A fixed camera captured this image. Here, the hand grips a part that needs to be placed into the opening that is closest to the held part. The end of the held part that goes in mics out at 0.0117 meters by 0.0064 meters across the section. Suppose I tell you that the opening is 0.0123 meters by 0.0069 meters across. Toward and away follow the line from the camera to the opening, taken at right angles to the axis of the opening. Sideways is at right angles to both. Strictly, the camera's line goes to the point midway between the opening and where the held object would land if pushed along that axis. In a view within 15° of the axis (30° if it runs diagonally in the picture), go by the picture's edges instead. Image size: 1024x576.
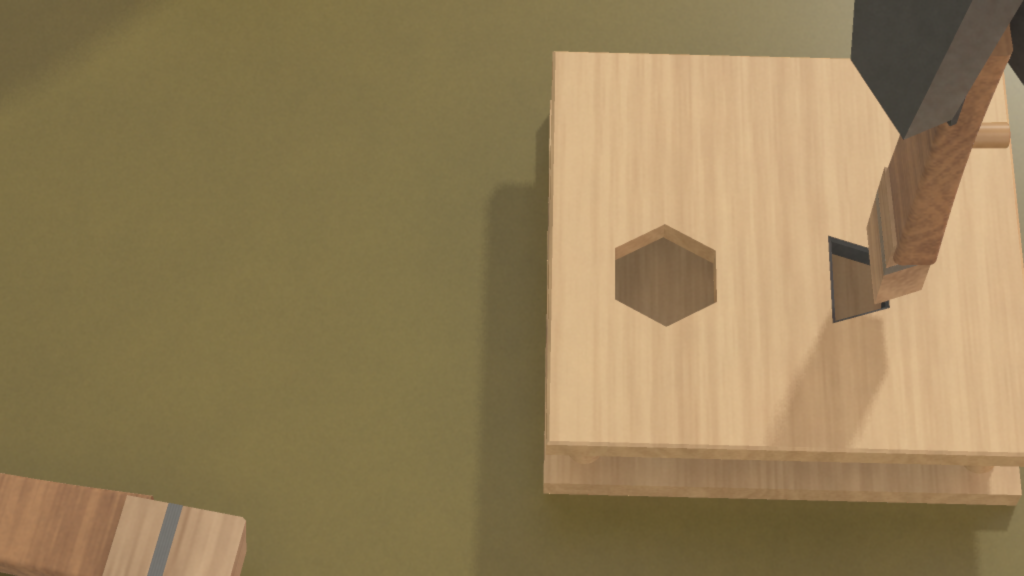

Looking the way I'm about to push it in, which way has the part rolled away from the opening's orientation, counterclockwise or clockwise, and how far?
Counterclockwise, 2.0°.
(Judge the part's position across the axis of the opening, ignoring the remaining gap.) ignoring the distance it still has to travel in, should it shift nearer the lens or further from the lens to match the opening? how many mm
further from the lens, 0.8 mm
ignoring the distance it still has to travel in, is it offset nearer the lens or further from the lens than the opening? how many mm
nearer the lens, 0.8 mm
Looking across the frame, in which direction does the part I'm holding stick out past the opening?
To the right.
